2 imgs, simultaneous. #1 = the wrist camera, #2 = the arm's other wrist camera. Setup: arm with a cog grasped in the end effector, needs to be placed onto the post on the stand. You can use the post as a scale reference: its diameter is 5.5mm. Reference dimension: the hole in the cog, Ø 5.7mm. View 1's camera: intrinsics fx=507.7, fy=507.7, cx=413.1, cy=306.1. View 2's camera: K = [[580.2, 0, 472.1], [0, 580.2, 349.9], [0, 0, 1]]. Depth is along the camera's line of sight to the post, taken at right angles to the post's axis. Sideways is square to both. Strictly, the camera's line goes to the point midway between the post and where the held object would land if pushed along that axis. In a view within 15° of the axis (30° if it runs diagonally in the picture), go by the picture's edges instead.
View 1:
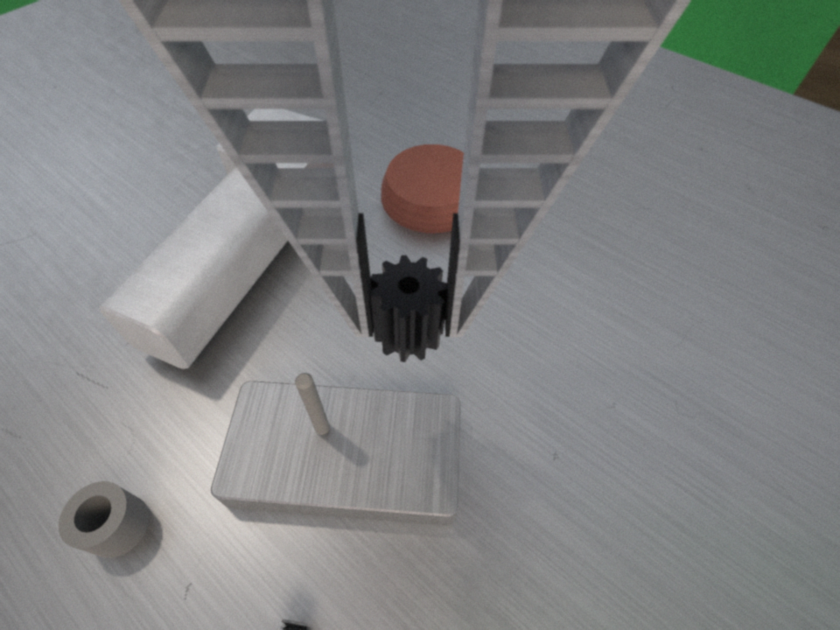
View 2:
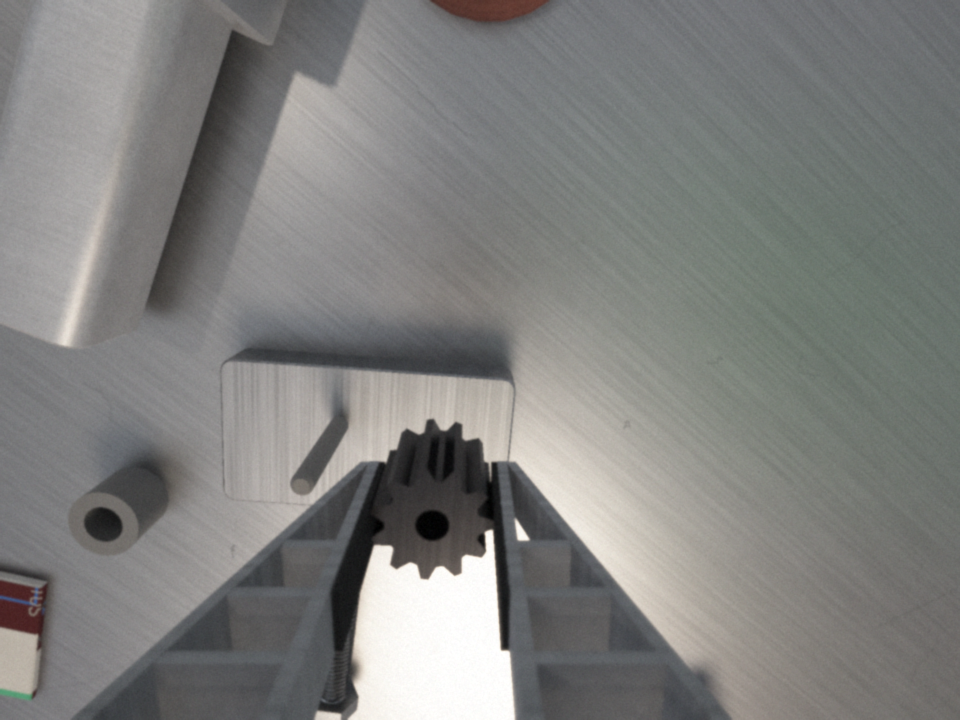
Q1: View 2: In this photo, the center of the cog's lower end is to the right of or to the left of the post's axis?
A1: right
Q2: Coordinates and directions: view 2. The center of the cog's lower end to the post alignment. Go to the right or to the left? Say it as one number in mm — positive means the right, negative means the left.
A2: -25.4
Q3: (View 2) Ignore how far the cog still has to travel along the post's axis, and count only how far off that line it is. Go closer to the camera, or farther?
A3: Farther.
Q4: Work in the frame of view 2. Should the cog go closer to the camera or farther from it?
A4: Farther
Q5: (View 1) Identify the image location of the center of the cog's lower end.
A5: x=408, y=331
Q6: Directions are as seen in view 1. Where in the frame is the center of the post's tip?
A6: x=303, y=379
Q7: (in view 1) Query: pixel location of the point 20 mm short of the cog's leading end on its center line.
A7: x=408, y=291
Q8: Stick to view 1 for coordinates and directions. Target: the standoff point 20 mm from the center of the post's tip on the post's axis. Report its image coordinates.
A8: x=290, y=345
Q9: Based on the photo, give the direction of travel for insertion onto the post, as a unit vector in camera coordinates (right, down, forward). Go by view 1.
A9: [0.00, 0.57, 0.82]
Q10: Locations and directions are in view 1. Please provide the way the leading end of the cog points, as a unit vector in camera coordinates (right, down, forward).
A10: [-0.01, 0.57, 0.82]
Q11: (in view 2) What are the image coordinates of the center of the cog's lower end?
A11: x=438, y=466
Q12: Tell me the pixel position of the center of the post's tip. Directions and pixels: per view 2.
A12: x=300, y=486
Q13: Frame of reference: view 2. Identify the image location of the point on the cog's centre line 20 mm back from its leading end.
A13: x=433, y=517
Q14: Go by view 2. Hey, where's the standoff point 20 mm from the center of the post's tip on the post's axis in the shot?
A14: x=270, y=534
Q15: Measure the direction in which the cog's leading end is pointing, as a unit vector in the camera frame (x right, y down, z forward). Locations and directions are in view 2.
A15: [-0.01, -0.23, 0.97]
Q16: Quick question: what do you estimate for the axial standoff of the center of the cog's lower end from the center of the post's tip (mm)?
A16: 11.2 mm
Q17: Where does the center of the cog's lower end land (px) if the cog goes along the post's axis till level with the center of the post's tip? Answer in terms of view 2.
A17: x=441, y=444
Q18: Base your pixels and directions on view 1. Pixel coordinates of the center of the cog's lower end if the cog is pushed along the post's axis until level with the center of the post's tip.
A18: x=408, y=350
